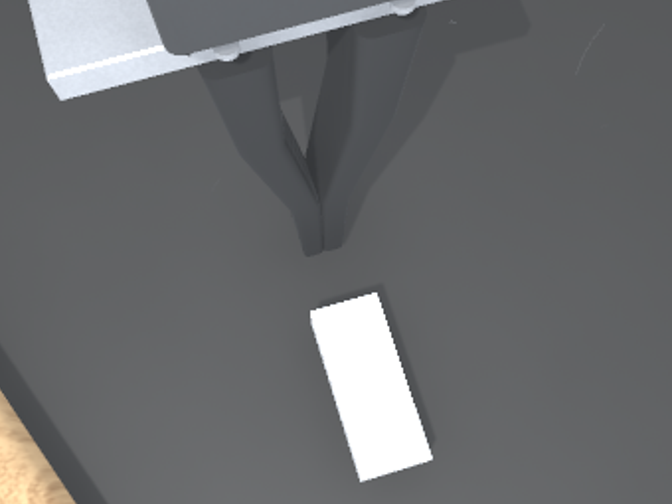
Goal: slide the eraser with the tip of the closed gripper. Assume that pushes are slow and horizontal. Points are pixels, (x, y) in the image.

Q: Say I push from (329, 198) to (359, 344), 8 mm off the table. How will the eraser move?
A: It slides along with almost no turn.
